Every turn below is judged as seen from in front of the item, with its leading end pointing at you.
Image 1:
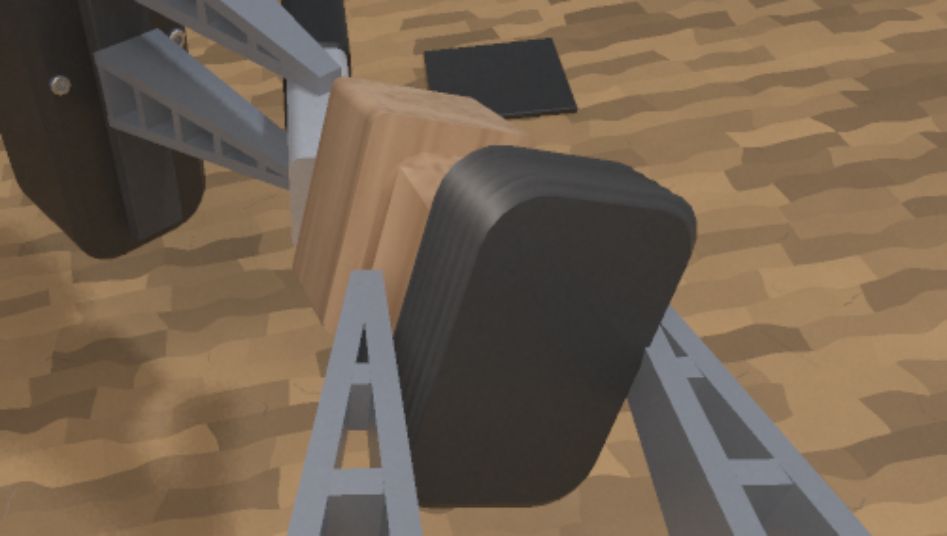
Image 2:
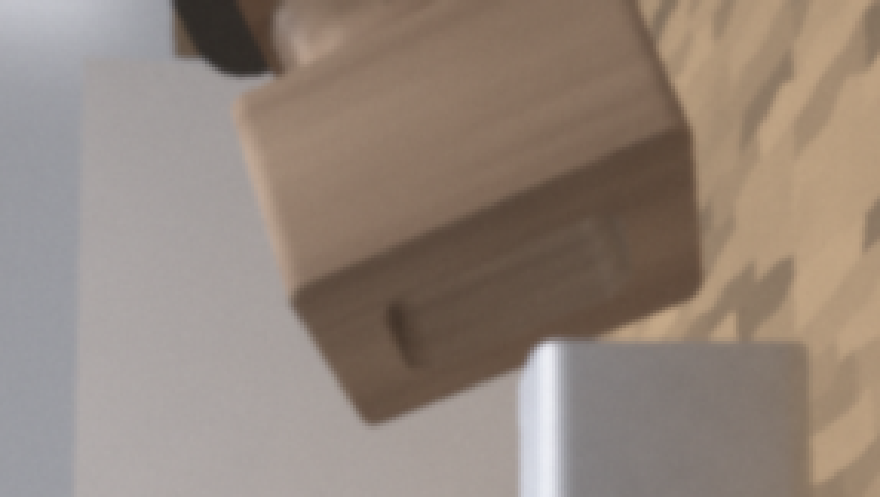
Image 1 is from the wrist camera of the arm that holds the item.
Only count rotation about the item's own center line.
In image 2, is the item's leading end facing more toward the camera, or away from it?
Toward
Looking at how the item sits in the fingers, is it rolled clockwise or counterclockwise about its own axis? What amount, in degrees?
Counterclockwise, 12°
